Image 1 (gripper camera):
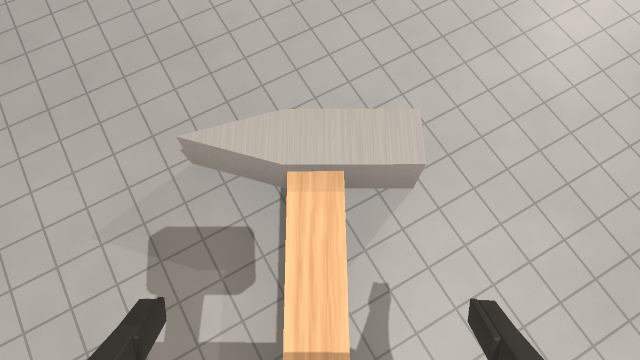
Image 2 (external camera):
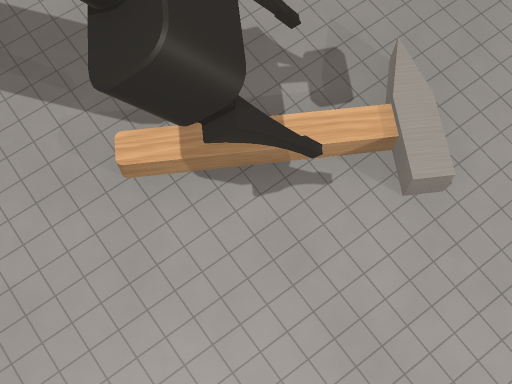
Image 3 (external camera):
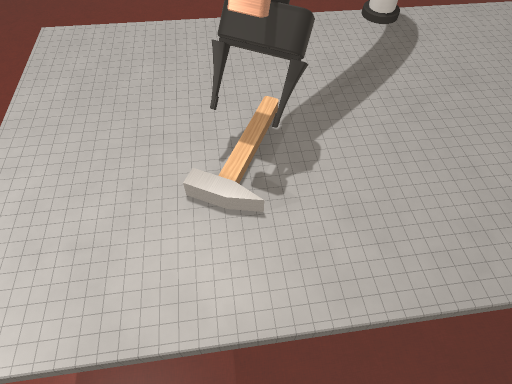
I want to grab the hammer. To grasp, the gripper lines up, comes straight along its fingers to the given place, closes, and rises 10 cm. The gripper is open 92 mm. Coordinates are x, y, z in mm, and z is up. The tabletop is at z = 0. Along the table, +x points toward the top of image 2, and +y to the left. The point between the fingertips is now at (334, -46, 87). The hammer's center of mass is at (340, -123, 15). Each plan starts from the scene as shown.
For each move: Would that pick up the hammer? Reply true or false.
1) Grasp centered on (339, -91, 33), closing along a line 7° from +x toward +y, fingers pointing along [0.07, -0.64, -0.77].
false
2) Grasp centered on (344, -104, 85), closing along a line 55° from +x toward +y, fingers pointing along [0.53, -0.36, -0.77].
false
